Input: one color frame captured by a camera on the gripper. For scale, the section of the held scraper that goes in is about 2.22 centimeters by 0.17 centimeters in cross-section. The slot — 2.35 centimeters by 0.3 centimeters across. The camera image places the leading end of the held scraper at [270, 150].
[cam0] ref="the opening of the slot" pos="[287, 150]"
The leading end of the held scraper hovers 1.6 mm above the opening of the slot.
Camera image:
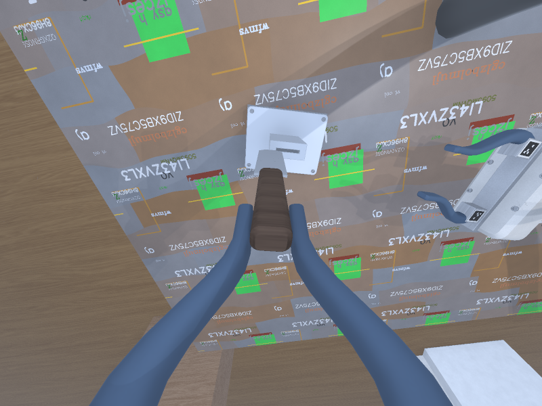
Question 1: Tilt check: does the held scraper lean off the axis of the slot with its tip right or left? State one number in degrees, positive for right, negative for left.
0
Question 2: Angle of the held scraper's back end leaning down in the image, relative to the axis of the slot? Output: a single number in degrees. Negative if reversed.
2
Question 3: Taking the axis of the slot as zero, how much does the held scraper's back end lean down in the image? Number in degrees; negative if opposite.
2
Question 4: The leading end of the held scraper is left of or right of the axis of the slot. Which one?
Left
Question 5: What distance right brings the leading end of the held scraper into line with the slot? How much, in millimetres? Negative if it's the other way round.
17
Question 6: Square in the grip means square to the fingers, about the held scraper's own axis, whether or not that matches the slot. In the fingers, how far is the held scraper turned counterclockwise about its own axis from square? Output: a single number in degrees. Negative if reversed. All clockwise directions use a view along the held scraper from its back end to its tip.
-5
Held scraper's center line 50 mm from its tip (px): [270, 165]
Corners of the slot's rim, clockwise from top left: [276, 148], [299, 150], [299, 153], [276, 151]
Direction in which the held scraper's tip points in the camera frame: [0.00, -0.47, 0.88]
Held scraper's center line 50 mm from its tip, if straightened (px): [270, 162]
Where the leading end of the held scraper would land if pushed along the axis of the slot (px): [270, 150]
